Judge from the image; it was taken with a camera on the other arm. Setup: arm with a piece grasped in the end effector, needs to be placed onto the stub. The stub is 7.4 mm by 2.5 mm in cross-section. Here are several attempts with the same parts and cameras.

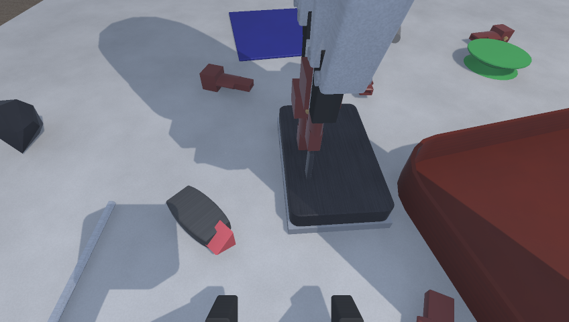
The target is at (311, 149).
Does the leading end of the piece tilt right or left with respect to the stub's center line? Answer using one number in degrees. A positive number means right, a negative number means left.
0.0

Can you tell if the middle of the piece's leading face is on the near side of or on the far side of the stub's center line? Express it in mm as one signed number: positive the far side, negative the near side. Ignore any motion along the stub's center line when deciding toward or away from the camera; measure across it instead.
0.0

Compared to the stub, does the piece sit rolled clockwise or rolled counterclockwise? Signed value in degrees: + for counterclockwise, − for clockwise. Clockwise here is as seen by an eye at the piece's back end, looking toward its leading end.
0.0

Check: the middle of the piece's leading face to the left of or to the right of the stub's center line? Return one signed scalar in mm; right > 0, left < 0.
0.0

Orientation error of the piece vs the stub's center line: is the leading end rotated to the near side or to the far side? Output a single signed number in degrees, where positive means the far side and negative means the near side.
0.0

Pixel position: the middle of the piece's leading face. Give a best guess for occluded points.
(312, 143)

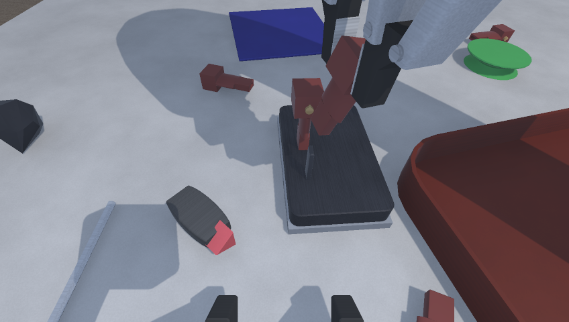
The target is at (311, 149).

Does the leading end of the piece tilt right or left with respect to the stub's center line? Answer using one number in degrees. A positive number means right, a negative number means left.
-17.9

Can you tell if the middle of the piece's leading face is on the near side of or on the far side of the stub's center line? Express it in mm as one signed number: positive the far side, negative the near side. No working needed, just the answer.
1.8

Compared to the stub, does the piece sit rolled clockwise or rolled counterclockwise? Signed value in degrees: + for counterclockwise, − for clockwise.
17.1

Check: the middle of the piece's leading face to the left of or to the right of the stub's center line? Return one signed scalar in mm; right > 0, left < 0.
2.5

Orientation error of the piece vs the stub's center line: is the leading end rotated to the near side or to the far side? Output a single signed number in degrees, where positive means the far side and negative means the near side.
1.3

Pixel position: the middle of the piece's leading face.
(319, 126)

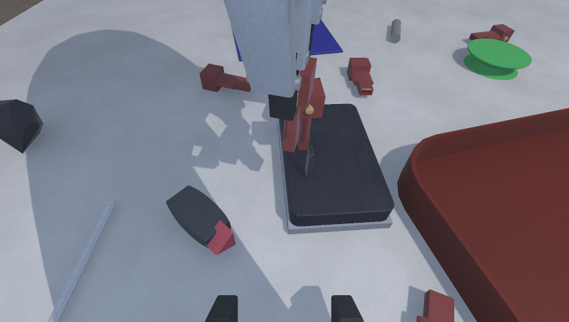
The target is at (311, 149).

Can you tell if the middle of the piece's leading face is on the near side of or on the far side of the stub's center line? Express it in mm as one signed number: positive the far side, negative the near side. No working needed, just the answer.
-2.1

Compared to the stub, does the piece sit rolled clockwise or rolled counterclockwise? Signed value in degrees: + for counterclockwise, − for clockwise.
-18.0

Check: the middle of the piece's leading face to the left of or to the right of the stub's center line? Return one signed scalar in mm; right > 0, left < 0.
-11.8

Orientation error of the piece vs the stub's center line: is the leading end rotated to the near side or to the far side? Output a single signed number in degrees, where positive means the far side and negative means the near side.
-5.6

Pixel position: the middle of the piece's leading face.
(290, 144)

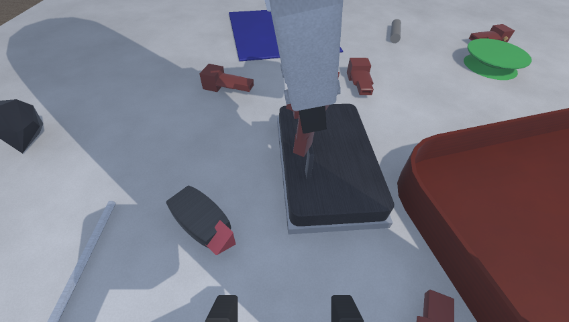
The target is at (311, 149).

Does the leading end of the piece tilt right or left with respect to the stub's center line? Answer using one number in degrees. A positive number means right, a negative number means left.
-2.5

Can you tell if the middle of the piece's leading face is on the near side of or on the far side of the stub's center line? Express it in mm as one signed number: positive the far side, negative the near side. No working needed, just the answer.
-1.1

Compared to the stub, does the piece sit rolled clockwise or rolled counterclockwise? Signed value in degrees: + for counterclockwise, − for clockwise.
-31.3

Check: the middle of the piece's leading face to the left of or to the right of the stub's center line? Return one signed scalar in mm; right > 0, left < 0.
-4.9

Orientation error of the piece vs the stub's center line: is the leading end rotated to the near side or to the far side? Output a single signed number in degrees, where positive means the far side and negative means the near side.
0.2

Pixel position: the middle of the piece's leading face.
(302, 148)

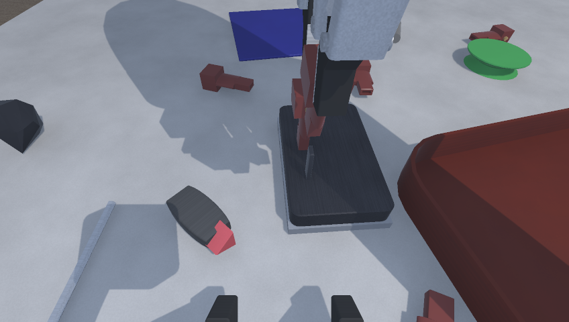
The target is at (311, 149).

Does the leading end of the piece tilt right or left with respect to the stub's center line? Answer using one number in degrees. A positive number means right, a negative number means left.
-3.9

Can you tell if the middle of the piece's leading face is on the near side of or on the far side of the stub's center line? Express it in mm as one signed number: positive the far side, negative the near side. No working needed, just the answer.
-0.4

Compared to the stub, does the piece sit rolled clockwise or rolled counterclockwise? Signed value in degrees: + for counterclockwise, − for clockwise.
1.3

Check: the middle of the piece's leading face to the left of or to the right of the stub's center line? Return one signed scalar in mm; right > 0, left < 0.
-1.3

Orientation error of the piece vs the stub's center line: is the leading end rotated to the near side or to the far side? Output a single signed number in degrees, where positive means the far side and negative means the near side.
16.9

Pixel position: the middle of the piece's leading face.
(312, 126)

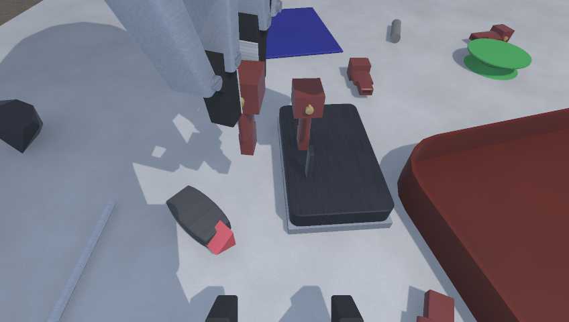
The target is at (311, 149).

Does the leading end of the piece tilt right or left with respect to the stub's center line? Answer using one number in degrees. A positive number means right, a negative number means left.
0.0

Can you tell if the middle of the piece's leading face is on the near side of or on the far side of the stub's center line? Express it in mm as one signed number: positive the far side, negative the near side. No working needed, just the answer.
-3.5

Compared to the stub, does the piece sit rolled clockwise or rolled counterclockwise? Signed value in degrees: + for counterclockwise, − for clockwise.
-10.8

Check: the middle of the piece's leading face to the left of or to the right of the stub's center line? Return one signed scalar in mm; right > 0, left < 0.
-33.9

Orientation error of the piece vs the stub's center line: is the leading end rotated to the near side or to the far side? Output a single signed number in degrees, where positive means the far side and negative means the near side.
0.0

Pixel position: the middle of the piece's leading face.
(249, 147)

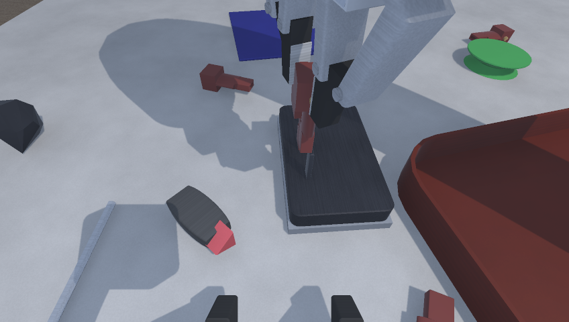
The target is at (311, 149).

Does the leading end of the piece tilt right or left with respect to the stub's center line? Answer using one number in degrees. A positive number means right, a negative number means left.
-0.6

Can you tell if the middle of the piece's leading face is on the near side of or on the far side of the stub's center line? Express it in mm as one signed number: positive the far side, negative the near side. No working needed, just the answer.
1.8

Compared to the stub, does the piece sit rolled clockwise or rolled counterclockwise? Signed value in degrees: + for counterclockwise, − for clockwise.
-3.1

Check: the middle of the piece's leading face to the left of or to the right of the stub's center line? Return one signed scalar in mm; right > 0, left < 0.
-3.8

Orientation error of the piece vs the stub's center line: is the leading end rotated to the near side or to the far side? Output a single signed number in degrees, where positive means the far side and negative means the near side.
-1.4

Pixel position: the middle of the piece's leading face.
(305, 145)

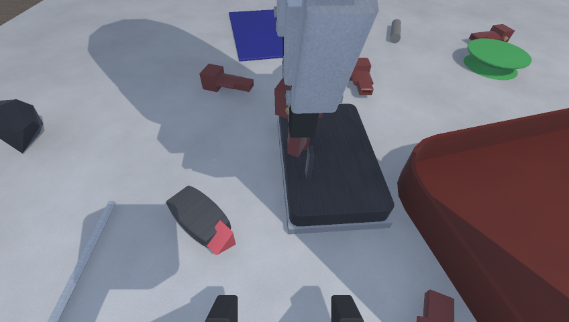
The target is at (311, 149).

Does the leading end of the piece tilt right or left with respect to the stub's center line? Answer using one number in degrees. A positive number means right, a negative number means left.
0.6

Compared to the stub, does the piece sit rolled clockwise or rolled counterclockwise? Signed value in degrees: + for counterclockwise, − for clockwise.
-29.9

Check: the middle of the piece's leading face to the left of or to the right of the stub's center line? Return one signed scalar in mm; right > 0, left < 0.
-8.0

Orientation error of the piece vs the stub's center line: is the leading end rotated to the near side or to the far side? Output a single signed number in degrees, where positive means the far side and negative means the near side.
5.5

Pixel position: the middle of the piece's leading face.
(296, 148)
